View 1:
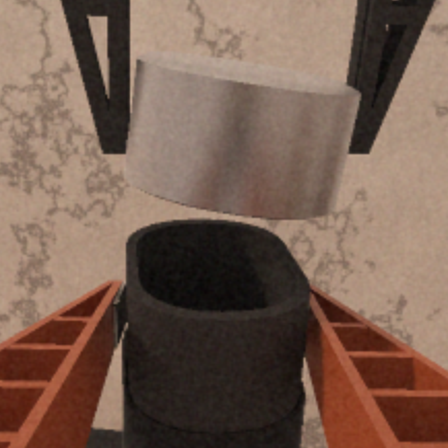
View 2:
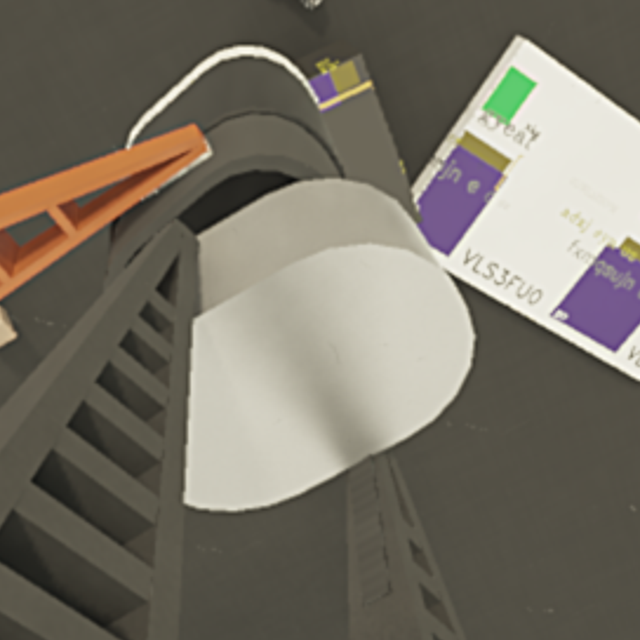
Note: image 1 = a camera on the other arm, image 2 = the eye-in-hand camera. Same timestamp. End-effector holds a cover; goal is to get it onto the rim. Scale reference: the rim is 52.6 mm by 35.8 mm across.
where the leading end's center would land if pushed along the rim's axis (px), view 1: (226, 250)
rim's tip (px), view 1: (212, 260)
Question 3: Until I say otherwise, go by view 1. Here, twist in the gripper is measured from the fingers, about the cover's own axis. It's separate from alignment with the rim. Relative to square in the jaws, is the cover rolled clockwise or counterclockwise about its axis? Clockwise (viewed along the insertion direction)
clockwise
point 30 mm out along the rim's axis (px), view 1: (218, 118)
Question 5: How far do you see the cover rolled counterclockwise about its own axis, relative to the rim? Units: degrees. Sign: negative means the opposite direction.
-11
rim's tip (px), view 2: (230, 274)
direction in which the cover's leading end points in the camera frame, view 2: [-0.18, -0.58, 0.79]
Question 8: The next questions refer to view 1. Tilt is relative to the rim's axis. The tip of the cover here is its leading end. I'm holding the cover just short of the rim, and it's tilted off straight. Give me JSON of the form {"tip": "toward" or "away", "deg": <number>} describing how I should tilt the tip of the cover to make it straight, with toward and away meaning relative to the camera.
{"tip": "away", "deg": 3}
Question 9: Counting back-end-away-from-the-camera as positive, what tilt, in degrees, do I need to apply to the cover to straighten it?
-3 degrees
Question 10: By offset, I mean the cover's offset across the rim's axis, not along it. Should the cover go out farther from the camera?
No
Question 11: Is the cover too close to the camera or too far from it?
Too far
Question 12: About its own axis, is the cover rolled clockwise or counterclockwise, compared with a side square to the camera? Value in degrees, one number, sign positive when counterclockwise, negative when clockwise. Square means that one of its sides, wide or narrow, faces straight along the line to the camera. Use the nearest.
1
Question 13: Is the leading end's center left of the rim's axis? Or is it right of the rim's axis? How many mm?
3 mm right
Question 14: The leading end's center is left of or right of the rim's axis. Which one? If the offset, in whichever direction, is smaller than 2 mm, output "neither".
right
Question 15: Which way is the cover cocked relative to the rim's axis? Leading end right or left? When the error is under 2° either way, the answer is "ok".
left
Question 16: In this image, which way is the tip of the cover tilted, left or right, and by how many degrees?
Left, 7 degrees
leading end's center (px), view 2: (271, 313)
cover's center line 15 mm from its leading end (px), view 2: (287, 364)
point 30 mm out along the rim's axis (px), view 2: (235, 358)
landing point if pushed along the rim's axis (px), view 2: (265, 269)
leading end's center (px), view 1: (230, 176)
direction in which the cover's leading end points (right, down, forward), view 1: [-0.15, 0.93, 0.33]
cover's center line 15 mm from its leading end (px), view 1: (242, 104)
